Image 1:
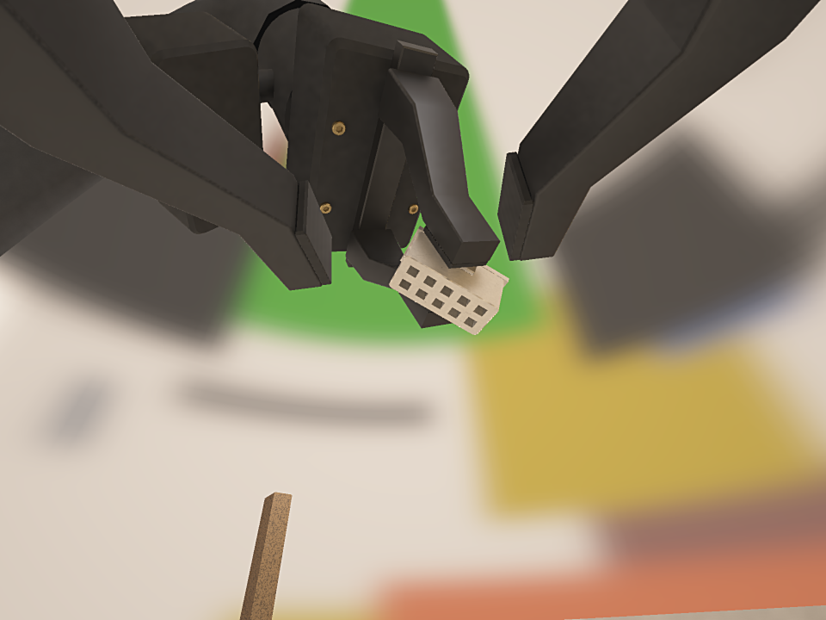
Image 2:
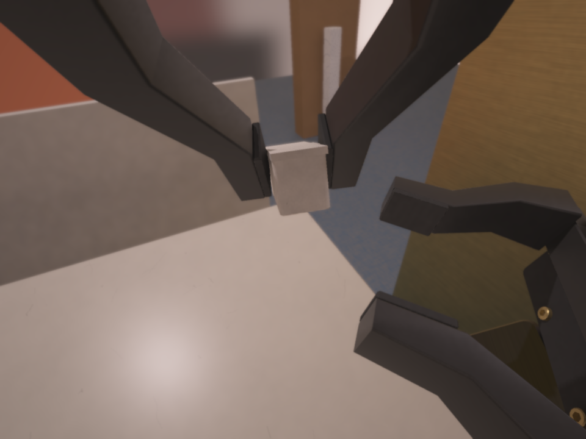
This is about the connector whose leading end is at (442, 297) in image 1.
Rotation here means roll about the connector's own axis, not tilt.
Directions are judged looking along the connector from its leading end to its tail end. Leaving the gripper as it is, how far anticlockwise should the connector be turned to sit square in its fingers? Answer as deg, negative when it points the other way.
7

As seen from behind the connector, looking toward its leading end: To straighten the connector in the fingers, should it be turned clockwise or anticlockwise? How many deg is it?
clockwise, 7°
